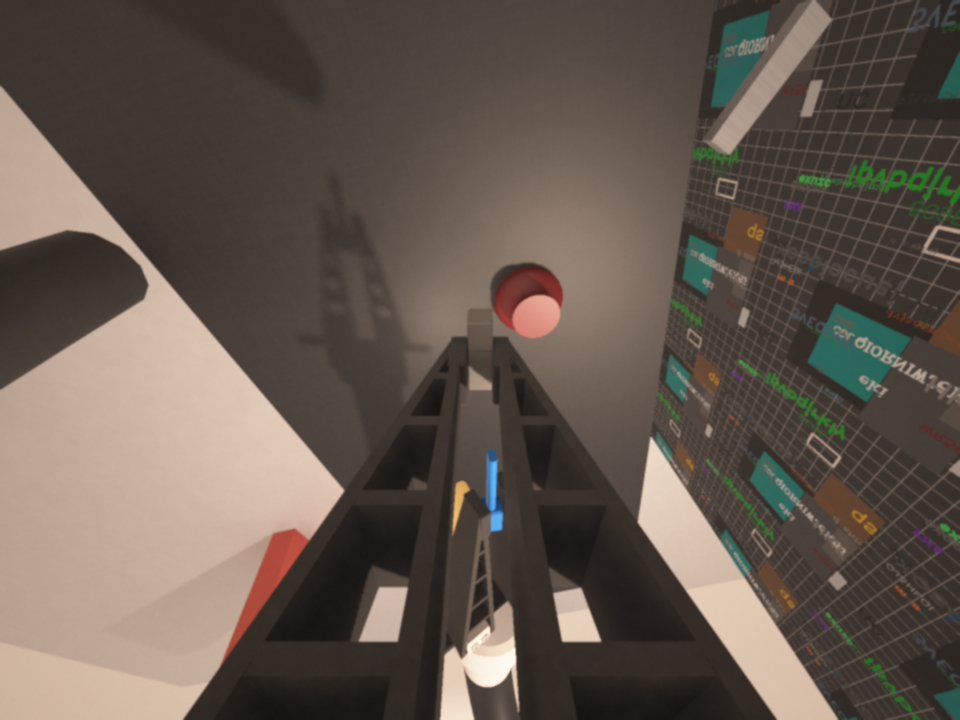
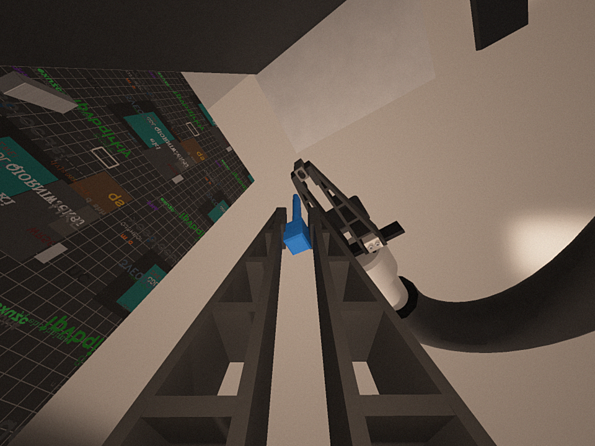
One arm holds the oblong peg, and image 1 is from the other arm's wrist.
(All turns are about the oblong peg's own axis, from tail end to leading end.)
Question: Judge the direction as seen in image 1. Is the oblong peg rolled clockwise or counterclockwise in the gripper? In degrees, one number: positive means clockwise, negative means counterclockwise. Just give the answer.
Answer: 27
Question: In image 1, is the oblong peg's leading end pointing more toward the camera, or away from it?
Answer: Toward
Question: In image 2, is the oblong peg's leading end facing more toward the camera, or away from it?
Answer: Away
